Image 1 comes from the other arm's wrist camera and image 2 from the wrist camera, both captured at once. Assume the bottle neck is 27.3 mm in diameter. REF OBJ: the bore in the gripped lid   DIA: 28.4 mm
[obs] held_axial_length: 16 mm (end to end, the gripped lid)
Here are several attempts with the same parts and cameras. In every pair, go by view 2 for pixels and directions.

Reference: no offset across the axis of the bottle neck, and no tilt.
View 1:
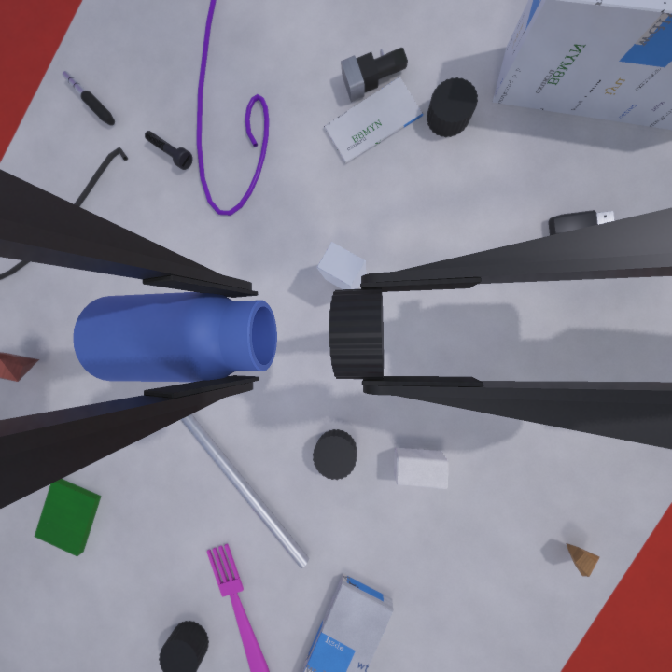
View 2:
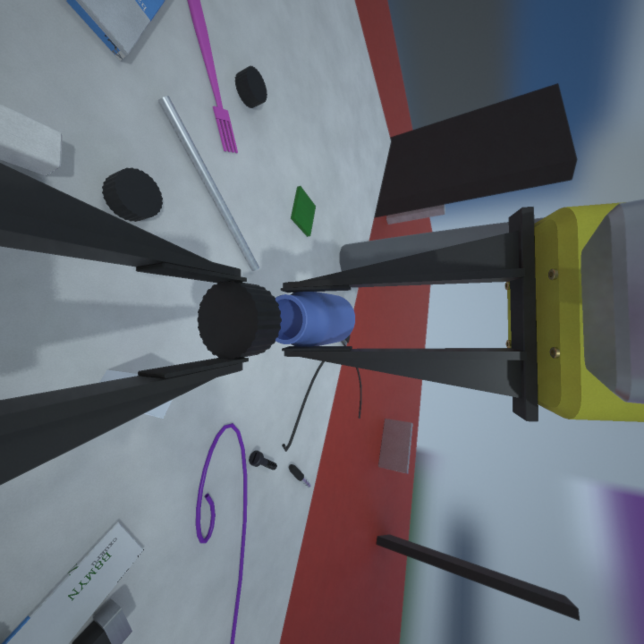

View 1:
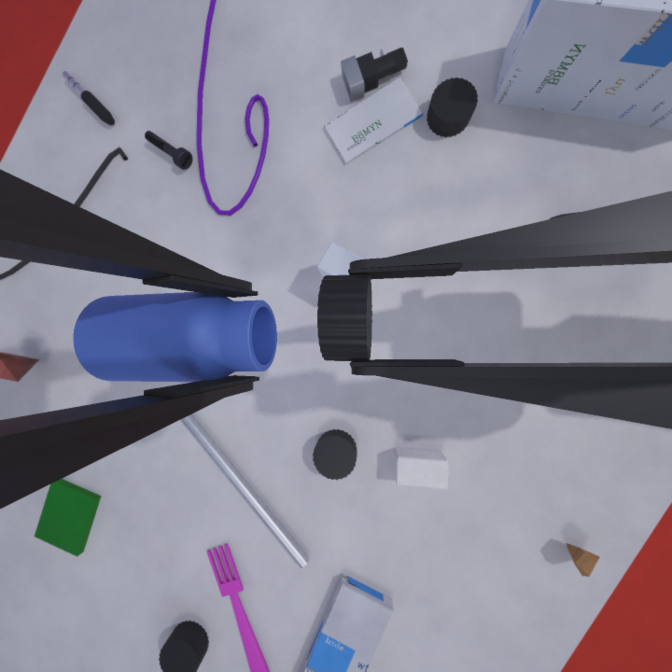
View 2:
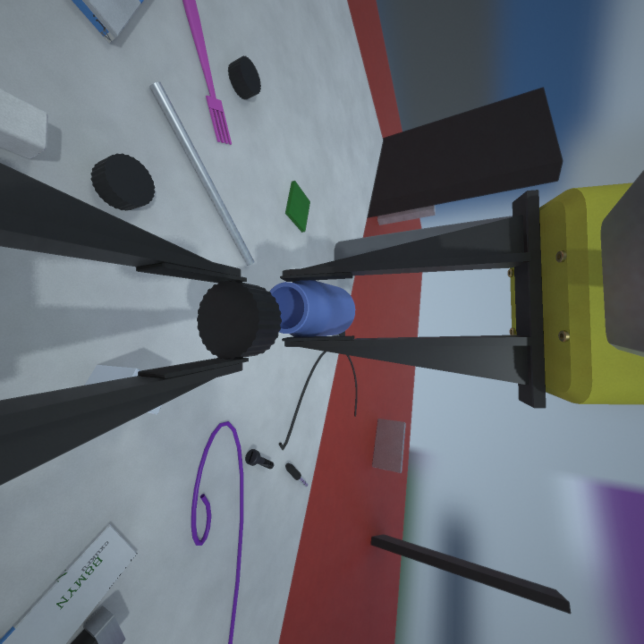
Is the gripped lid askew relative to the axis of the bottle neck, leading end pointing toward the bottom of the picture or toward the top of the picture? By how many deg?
2° down

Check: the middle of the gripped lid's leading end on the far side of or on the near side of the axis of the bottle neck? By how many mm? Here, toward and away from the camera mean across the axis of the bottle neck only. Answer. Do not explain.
4.0 mm to the far side

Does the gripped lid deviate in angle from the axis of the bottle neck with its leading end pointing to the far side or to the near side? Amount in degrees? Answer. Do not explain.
0°
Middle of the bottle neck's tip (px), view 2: x=285, y=307

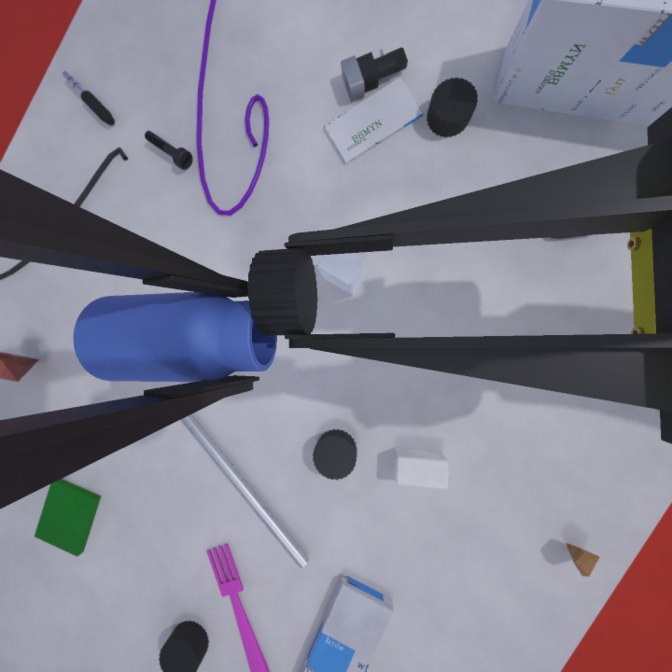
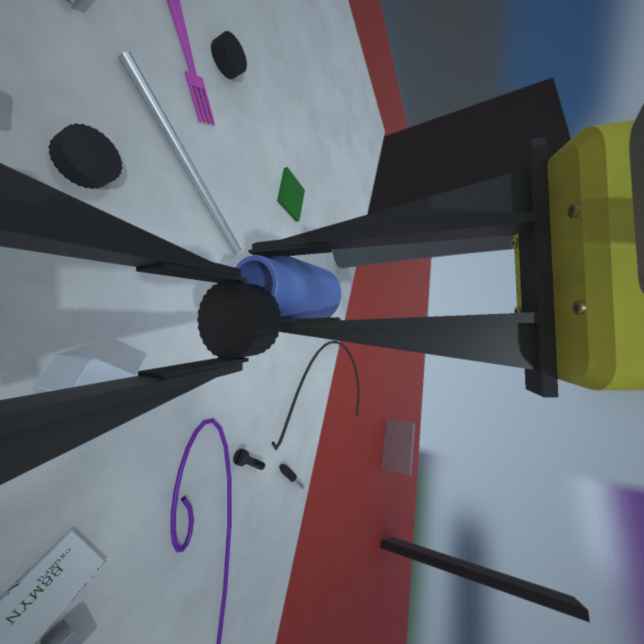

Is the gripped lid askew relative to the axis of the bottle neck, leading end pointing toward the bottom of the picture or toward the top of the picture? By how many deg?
0°

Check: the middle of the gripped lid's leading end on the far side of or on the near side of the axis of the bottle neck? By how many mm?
1.4 mm to the near side

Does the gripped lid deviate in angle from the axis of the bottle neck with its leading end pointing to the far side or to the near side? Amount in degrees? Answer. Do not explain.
0°
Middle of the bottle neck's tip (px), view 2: x=252, y=284
